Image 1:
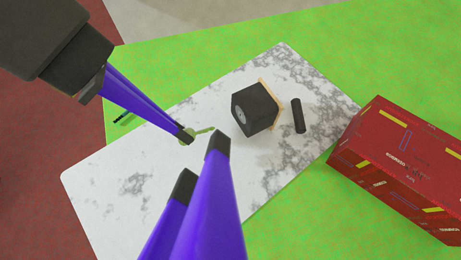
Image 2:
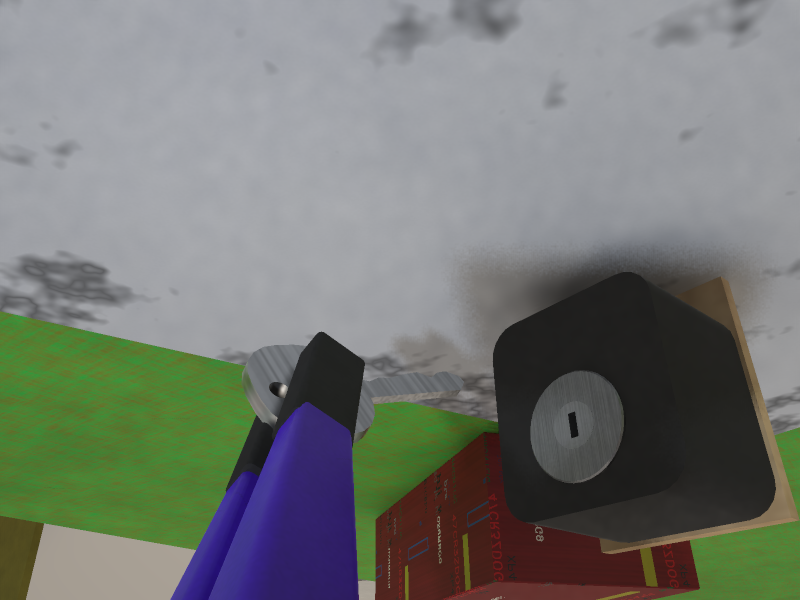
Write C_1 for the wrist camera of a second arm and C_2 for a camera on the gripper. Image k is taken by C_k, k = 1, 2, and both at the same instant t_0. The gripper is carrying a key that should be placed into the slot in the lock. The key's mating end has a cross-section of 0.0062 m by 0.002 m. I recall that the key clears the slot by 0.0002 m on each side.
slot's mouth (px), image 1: (240, 114)
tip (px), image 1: (214, 127)
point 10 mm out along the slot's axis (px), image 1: (234, 117)
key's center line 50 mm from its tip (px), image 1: (180, 138)
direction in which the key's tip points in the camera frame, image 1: [0.81, -0.28, 0.51]
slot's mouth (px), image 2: (573, 424)
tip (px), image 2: (459, 382)
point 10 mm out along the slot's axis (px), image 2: (548, 416)
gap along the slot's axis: 40.1 mm
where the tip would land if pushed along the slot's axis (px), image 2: (572, 422)
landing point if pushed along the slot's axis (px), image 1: (240, 115)
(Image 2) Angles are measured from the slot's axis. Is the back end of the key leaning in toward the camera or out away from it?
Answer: toward
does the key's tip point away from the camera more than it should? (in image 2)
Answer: yes
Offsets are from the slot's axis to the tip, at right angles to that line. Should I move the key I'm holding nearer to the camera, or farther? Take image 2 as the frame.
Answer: I should move it nearer.
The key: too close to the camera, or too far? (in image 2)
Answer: Too far
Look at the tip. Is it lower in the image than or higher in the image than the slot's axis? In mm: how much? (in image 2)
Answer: higher, 0.6 mm
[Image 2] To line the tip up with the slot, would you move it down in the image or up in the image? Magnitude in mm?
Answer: down, 0.6 mm
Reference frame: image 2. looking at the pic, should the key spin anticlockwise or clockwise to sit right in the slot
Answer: clockwise
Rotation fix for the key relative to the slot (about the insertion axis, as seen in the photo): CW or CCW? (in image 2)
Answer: CW
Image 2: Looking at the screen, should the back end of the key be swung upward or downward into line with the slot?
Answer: upward
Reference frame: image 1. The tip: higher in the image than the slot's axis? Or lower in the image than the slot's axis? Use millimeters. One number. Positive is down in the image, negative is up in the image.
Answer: +0.6
